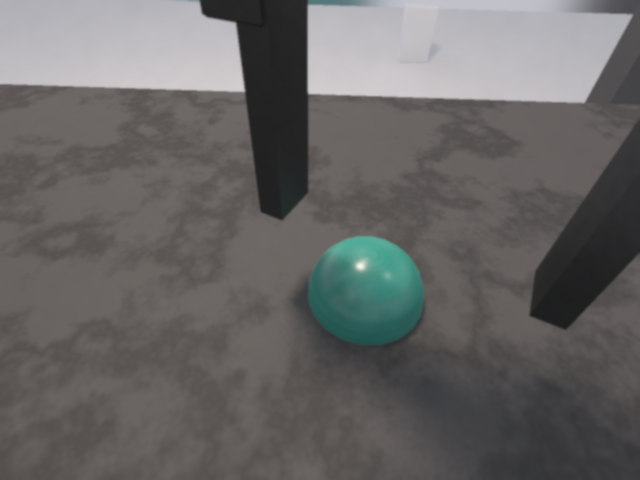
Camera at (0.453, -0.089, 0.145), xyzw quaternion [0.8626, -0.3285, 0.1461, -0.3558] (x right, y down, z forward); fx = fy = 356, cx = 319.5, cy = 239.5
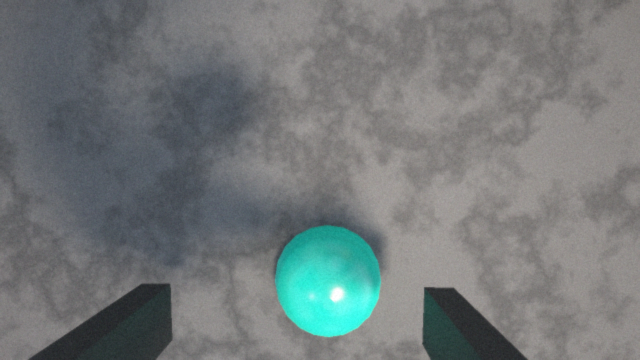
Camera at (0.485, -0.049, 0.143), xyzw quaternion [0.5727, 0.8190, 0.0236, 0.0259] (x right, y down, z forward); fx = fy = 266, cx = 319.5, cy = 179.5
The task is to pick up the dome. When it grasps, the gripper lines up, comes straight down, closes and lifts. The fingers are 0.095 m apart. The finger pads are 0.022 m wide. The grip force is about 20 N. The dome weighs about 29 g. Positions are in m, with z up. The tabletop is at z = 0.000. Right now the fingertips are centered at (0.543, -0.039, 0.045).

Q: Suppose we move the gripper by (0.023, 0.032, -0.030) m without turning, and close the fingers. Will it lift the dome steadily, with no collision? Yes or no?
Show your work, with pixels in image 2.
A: Open fingertips: (253, 340) and (443, 343)
Their height above the table: 0.015 m
Way in: clear.
The fingers overlap it by 0.009 m from their tips.
They meet a corner or a slope.
That's too steep for friction to hold.
Answer: No

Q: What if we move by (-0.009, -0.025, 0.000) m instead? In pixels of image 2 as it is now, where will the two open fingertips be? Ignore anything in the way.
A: (117, 267) and (367, 270)

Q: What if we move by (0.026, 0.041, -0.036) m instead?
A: (269, 342) and (451, 345)

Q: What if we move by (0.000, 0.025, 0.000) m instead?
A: (235, 332) and (484, 336)
